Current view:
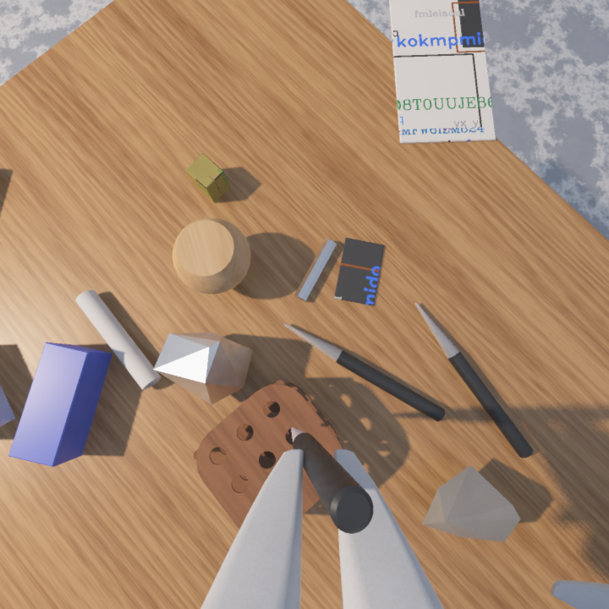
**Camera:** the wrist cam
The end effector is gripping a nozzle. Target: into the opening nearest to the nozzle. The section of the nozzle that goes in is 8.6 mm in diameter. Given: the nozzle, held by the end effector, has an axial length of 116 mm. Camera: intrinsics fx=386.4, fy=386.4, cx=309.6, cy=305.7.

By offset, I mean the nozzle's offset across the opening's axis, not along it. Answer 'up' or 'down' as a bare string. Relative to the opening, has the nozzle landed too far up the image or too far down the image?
up

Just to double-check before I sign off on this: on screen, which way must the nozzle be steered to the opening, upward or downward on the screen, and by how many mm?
Downward, 6.0 mm

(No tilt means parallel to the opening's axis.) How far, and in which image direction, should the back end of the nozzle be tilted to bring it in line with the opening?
9° to the left
